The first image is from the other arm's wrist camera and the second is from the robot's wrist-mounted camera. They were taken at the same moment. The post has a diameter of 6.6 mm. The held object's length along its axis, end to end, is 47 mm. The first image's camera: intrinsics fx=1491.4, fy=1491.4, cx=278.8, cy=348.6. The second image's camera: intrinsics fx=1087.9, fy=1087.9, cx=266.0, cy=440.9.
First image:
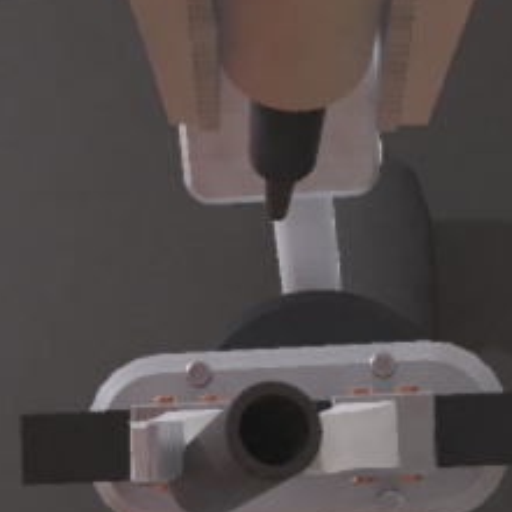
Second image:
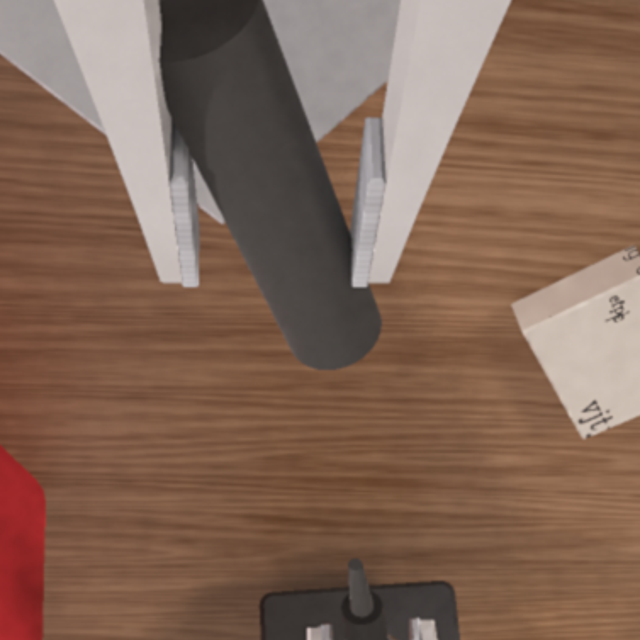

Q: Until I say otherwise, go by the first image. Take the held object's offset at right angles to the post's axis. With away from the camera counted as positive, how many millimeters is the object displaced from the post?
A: -9.5 mm
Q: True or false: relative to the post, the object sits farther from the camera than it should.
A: False
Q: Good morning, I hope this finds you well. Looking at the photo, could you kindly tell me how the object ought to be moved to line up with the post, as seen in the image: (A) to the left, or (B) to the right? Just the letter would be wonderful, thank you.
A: A
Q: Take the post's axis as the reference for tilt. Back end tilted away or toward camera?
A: away
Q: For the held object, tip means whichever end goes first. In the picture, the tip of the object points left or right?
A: right
